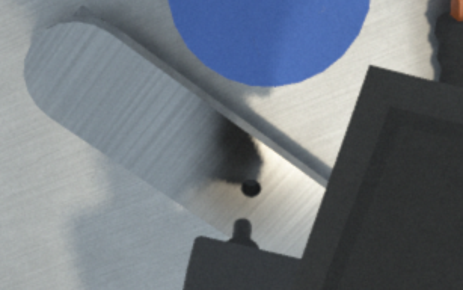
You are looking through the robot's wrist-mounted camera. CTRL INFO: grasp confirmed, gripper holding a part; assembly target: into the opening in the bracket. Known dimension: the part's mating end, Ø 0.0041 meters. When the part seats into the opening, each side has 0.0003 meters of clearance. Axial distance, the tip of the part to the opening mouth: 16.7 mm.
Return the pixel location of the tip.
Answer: (242, 225)
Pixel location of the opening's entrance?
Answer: (251, 188)
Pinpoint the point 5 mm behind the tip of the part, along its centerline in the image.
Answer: (241, 238)
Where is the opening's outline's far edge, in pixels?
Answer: (250, 196)
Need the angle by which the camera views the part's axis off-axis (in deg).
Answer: 34°
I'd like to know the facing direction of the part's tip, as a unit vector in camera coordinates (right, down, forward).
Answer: [0.03, -0.38, 0.92]
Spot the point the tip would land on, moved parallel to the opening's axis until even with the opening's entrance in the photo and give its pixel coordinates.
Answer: (244, 187)
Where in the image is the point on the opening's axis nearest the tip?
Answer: (250, 227)
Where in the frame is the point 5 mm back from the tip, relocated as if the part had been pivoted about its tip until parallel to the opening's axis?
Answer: (241, 238)
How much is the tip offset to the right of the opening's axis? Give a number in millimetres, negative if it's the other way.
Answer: -1.7
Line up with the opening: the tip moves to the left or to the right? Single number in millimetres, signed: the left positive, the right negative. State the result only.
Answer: -1.7
